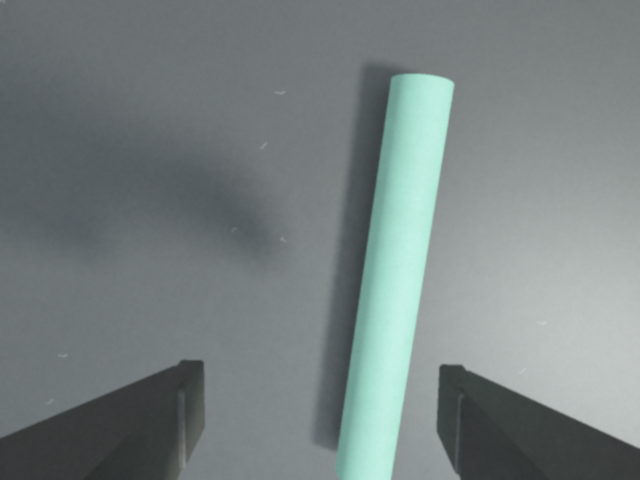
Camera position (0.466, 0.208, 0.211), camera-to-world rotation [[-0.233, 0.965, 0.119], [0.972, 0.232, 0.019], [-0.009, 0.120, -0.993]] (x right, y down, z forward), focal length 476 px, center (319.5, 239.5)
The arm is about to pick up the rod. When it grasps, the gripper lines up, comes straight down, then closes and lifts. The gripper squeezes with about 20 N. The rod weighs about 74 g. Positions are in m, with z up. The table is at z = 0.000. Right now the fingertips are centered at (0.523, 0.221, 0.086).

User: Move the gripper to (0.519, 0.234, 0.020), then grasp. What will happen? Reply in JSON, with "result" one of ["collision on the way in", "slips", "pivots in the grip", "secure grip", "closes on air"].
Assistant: {"result": "slips"}

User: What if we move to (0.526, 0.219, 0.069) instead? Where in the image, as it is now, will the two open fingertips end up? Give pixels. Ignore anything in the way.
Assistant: (211, 377) and (416, 381)

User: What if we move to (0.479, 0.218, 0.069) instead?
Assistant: (239, 230) and (453, 233)
